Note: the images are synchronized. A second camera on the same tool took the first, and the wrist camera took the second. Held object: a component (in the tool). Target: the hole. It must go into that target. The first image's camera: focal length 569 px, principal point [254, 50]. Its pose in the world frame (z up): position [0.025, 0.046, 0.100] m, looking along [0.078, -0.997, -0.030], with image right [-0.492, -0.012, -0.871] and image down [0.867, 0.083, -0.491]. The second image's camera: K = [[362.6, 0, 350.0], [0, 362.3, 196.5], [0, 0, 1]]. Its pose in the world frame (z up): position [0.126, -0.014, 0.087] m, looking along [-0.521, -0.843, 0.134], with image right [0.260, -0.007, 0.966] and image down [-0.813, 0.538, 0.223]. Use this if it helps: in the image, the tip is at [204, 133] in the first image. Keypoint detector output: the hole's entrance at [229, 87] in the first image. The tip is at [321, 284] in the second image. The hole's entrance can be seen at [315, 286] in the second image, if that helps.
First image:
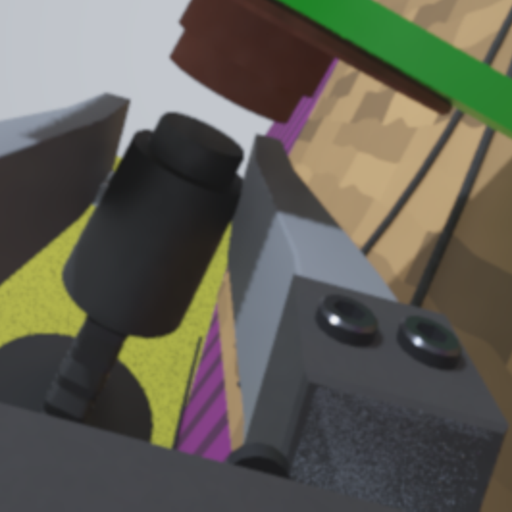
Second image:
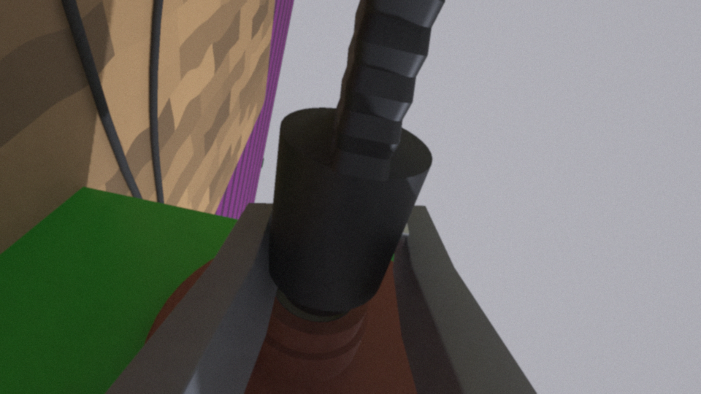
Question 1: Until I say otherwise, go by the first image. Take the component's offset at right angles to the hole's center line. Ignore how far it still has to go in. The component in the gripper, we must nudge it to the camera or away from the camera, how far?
Away from the camera, 9 mm.

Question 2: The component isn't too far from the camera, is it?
No, it isn't.

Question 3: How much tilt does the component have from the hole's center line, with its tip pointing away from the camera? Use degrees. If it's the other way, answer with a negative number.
0

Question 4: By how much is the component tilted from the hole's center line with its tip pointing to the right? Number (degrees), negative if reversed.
-3

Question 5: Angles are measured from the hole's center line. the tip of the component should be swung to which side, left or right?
right
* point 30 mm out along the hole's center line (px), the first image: [169, 194]
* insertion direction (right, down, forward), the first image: [0.49, -0.87, -0.08]
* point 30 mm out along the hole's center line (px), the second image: [341, 204]
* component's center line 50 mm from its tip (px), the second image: [368, 96]
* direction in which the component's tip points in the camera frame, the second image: [-0.22, 0.82, 0.53]
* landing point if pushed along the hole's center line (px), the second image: [312, 310]
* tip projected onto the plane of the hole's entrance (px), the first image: [227, 93]
